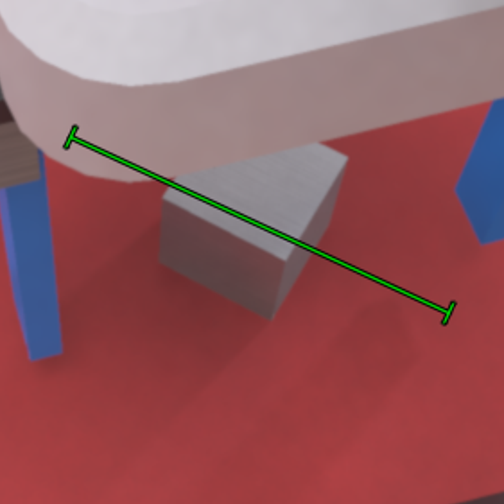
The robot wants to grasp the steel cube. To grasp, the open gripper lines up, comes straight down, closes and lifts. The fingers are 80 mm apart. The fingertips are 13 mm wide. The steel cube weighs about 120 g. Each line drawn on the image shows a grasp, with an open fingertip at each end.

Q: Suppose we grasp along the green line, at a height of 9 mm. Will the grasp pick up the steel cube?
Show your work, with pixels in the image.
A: Open fingertips: (70, 137) and (448, 313)
Way in: clear.
The fingers overlap it by 16 mm from their tips.
Width at the pads: 24 mm
Once gripped, the pads press on it head-on.
Weight: about 120 g
Center of mass: (250, 211), 0 mm horizontally from the middle of where it's gripped
The pads can hold that.
Answer: Yes.
